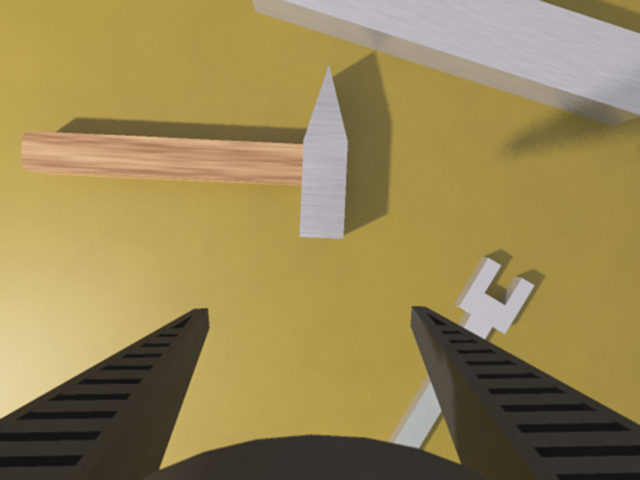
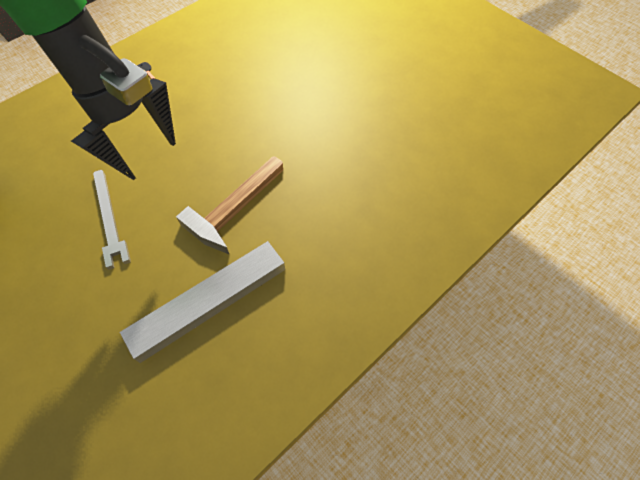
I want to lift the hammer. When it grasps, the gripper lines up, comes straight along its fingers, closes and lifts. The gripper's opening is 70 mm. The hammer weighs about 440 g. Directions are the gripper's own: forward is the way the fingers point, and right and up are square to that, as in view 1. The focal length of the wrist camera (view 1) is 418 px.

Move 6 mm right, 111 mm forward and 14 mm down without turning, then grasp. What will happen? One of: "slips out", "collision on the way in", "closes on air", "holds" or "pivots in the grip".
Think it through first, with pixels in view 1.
Open fingertips: (262, 252) and (377, 252)
Their height above the table: 15 mm
Way in: clear.
Between the pads: nothing. They close 5 mm to the side of it.
Answer: closes on air

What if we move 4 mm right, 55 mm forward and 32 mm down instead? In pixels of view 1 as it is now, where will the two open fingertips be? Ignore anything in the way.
(248, 323) and (389, 322)

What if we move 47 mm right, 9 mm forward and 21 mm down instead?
(341, 354) and (522, 352)

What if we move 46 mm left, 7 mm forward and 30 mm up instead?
(69, 229) and (277, 228)

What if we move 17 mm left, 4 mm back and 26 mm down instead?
(164, 389) and (362, 386)

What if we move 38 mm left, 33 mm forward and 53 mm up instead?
(116, 151) and (301, 151)

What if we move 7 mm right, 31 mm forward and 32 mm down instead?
(245, 350) and (404, 348)

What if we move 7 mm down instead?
(210, 336) and (409, 334)
